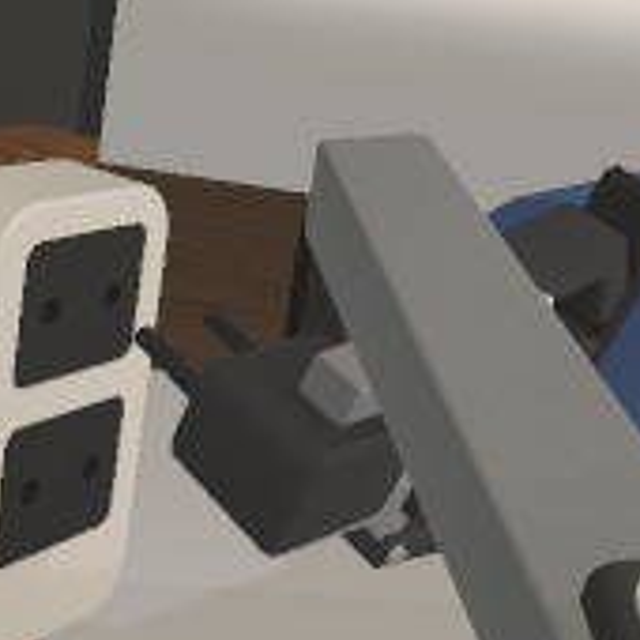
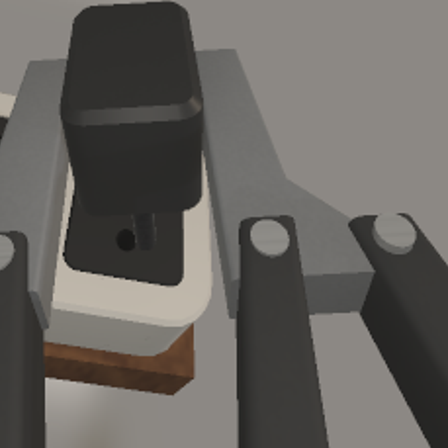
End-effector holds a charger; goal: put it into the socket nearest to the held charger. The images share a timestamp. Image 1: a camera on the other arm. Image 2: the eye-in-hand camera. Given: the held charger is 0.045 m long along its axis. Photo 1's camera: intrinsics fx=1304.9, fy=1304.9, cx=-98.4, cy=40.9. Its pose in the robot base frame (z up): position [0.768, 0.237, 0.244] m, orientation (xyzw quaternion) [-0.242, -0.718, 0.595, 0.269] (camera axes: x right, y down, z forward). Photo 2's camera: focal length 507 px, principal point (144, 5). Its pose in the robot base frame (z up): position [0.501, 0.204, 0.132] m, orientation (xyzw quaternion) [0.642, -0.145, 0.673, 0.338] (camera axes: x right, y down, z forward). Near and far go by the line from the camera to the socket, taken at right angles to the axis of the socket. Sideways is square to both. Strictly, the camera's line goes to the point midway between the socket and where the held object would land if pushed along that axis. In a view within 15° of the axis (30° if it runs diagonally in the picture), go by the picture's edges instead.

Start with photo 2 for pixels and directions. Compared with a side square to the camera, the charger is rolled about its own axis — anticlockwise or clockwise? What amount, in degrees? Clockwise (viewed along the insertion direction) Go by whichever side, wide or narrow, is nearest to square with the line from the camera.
3° clockwise
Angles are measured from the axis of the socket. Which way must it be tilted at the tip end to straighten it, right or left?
left
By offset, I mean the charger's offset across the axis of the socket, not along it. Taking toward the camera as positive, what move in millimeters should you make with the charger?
-7.8 mm
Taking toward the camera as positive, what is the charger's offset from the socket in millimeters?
7.8 mm
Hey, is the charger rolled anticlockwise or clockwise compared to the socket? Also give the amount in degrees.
4° anticlockwise
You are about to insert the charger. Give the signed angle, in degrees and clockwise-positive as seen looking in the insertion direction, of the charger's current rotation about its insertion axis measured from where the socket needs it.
-4°
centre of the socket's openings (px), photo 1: (82, 303)
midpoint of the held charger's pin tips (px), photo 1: (176, 324)
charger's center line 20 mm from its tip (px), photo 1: (248, 394)
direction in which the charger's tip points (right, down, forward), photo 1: [-0.51, -0.49, 0.70]
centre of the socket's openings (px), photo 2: (129, 203)
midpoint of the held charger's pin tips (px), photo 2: (144, 203)
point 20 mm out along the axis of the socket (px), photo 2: (150, 162)
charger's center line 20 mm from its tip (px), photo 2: (139, 142)
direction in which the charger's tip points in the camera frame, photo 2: [0.06, 0.83, 0.55]
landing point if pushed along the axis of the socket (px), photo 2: (126, 235)
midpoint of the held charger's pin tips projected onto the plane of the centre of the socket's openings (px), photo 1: (109, 297)
